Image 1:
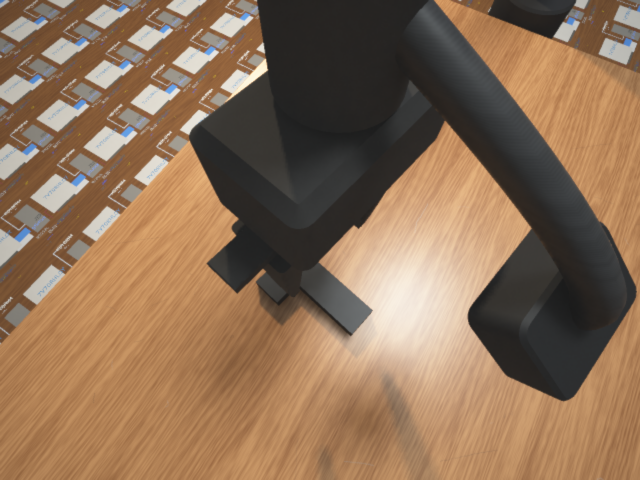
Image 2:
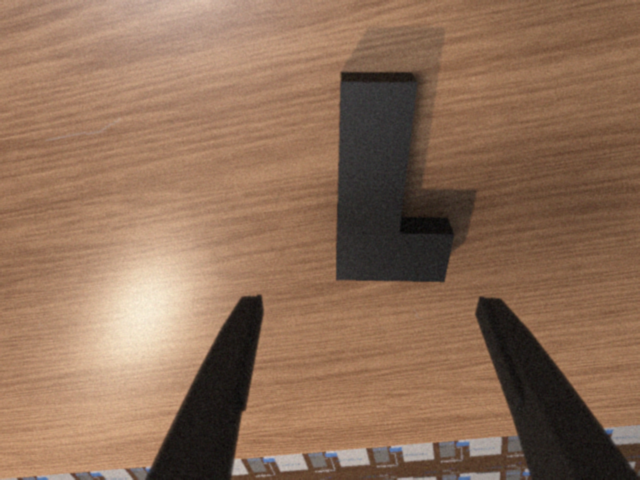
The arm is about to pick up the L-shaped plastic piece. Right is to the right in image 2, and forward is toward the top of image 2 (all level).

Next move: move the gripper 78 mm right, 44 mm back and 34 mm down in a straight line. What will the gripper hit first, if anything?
Nothing
